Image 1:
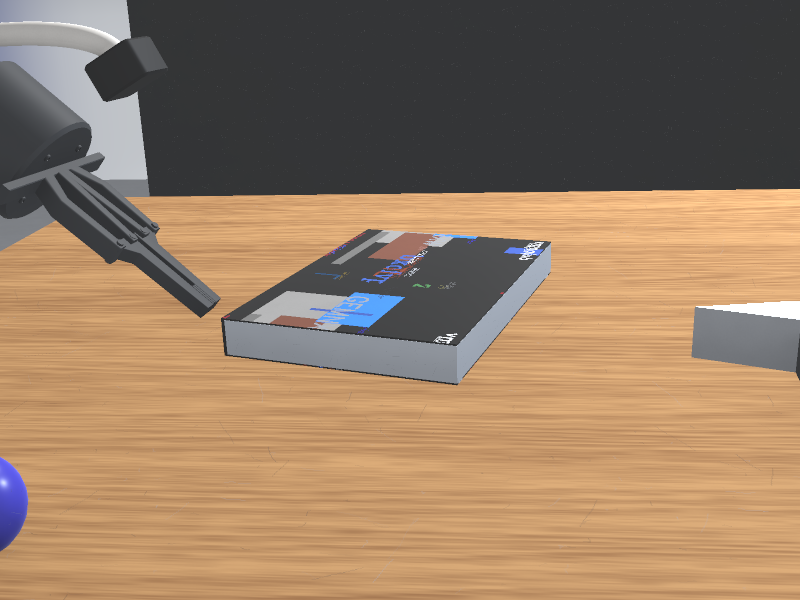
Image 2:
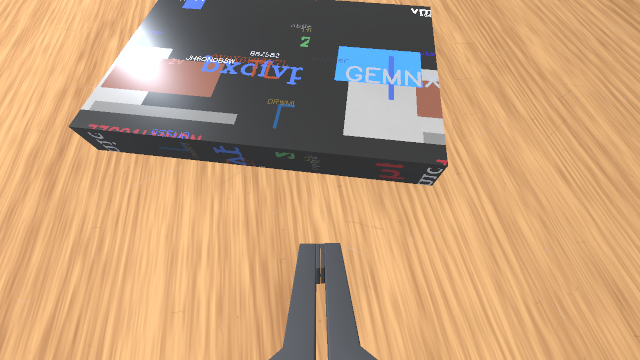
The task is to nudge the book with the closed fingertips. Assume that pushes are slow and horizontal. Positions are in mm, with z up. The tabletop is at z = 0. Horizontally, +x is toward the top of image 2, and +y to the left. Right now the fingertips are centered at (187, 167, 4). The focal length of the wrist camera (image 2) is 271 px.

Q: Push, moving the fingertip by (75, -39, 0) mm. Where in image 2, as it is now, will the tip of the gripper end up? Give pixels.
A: (382, 128)

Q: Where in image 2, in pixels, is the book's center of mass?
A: (278, 72)

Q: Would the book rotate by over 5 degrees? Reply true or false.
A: true

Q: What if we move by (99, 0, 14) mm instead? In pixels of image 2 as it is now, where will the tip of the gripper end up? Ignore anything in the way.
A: (319, 83)

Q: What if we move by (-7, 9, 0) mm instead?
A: (301, 265)
